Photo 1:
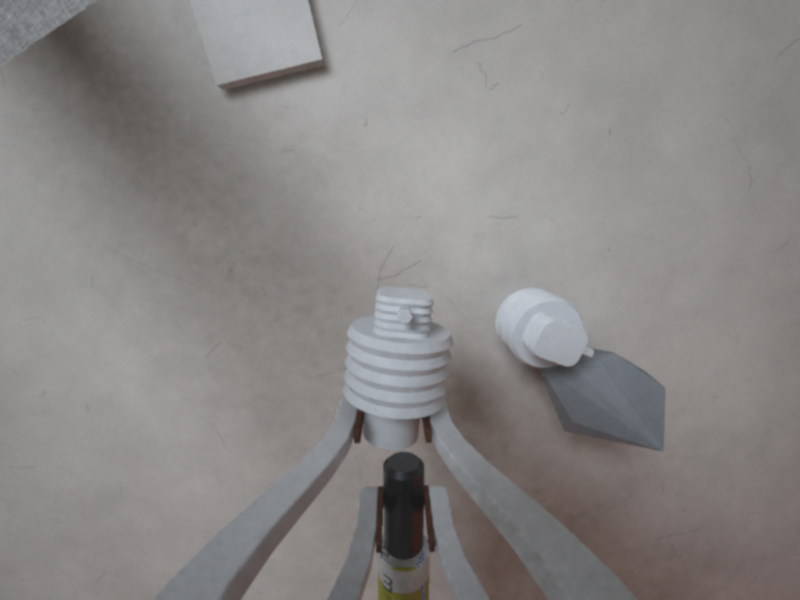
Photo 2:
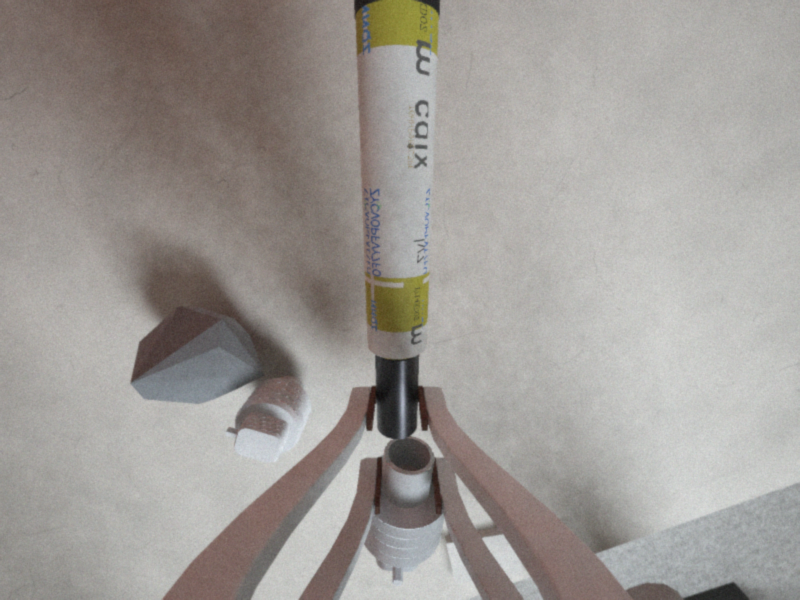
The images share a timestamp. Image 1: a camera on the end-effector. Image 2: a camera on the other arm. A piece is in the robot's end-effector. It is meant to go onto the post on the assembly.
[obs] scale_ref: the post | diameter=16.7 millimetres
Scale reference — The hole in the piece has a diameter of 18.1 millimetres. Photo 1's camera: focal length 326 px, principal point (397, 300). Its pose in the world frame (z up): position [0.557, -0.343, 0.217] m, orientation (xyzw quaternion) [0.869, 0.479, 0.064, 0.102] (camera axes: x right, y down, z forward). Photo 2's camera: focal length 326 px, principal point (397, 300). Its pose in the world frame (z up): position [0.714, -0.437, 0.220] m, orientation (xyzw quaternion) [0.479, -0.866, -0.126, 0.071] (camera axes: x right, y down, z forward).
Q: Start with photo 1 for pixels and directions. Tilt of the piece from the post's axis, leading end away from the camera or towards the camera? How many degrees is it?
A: Away, 1.6 degrees

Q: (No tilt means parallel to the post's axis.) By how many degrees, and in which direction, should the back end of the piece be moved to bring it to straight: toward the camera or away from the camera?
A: 1.6°, away from the camera

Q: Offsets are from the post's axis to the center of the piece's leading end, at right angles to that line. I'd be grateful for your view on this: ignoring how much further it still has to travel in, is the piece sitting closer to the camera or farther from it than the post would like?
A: closer

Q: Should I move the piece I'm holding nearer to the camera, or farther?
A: I should move it farther.

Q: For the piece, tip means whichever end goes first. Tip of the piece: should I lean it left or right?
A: Right.

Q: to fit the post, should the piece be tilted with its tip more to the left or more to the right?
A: right

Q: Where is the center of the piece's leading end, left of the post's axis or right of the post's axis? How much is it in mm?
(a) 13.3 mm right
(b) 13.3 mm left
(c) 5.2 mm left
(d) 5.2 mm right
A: c

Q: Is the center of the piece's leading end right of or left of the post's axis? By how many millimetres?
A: Left, 5.2 mm
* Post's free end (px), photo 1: (403, 461)
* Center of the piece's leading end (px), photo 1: (390, 433)
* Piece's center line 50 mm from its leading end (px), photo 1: (402, 309)
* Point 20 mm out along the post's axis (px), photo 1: (403, 415)
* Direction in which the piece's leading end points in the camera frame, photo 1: [-0.09, 0.98, 0.19]
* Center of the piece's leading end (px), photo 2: (409, 453)
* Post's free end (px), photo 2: (397, 428)
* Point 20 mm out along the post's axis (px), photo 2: (397, 464)
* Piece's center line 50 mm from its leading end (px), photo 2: (398, 535)
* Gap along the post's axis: 12.9 mm
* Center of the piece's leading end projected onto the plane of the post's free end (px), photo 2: (409, 429)
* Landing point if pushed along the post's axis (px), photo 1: (390, 463)
